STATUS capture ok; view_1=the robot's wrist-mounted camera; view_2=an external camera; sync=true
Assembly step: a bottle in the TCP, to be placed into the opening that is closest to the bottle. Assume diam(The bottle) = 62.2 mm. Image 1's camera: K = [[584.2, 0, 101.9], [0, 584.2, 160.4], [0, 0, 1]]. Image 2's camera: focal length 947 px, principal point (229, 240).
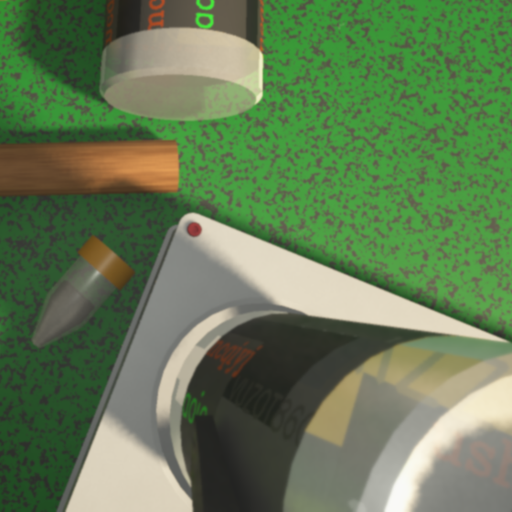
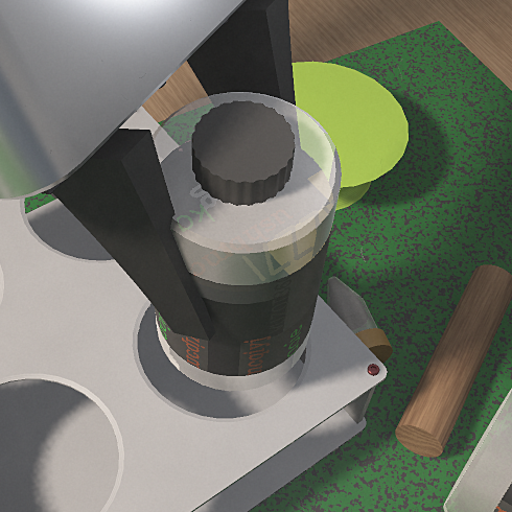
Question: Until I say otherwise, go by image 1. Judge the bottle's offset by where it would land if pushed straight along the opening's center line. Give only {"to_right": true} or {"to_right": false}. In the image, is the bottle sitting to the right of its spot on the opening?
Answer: {"to_right": false}

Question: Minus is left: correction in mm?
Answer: 2.3 mm

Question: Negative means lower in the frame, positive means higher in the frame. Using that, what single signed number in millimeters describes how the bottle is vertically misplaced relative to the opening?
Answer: +2.8 mm

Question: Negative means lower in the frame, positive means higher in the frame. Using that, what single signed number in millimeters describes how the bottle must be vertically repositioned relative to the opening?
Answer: -2.8 mm

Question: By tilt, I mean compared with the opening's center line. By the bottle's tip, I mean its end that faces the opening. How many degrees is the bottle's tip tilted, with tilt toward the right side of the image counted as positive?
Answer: -6°

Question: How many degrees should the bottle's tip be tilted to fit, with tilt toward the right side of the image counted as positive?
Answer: 6°
